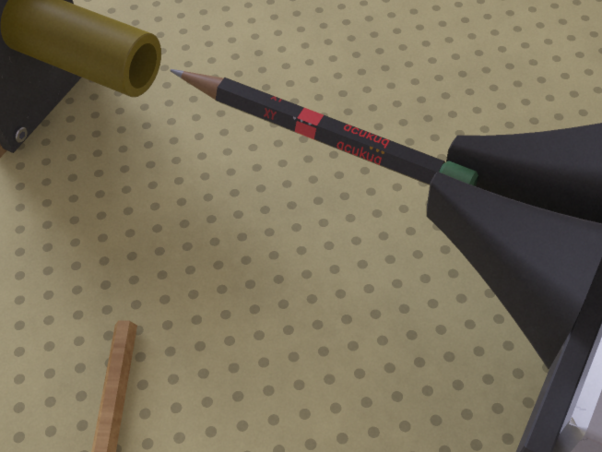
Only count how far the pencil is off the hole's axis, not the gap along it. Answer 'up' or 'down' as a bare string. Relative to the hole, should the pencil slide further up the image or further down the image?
down

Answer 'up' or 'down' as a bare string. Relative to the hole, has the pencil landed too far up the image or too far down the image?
up

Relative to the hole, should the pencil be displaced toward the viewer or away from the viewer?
Away from the viewer
